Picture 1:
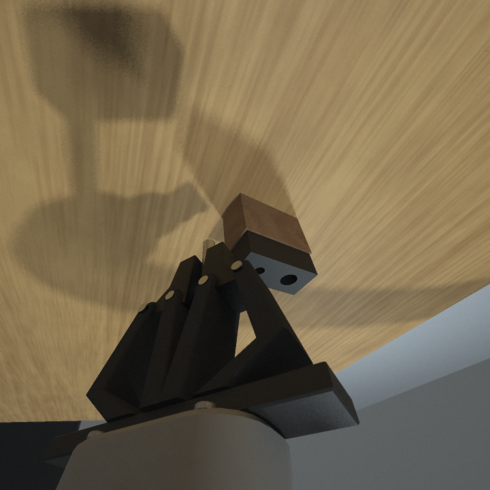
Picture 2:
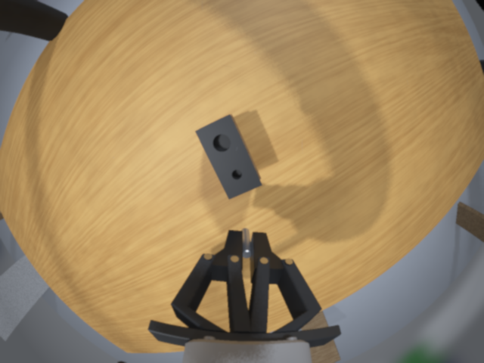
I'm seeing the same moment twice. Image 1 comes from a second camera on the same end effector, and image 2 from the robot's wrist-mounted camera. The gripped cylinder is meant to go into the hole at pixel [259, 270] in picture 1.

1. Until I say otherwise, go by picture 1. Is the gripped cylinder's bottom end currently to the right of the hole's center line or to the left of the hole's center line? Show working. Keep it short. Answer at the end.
Tip at (209, 243), hole at (259, 270)
Gap along the axis ≈ 4.0 mm
Pushed straight in, it lands at (209, 238)
Its miss has a component of 46.0 px left
Scale that way ≈ 1.62 px/mm
Offset = 46.0 / 1.62 = 28.4 mm
So: left
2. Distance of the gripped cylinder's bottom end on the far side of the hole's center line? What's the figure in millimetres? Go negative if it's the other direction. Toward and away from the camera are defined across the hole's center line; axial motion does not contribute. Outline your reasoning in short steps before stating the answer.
Picture 1: tip at (209, 243), hole at (259, 270)
Picture 2: tip at (244, 231), hole at (236, 174)
Let g be the gap along the axis, d the offset away from picture 1's camera, and s the offset to the right in picture 1
s ≈ -28.4 mm
In picture 1 it looks -20.2 mm out along the axis: 0.78 g + 0.62 d + 0.07 s = -20.2
In picture 2 it looks 43.7 mm out along the axis: 0.24 g - 0.84 d - 0.49 s = 43.7
Solving: g = 3.9 mm, d = -34.3 mm
So: -34.3
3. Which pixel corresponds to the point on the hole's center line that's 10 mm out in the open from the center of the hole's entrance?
(261, 282)
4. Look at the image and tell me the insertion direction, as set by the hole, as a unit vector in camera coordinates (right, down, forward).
[-0.09, -0.70, 0.71]
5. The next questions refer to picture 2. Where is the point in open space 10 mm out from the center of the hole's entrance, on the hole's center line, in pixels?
(236, 178)
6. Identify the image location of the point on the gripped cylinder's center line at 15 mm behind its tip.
(245, 242)
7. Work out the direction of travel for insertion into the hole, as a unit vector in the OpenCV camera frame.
[0.01, -0.31, 0.95]
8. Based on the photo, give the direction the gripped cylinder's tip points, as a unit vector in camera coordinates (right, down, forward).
[0.00, -0.34, 0.94]
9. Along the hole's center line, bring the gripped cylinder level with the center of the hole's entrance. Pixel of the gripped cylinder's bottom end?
(244, 228)
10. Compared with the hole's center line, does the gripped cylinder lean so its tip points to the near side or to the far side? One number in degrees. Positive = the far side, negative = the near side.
-2
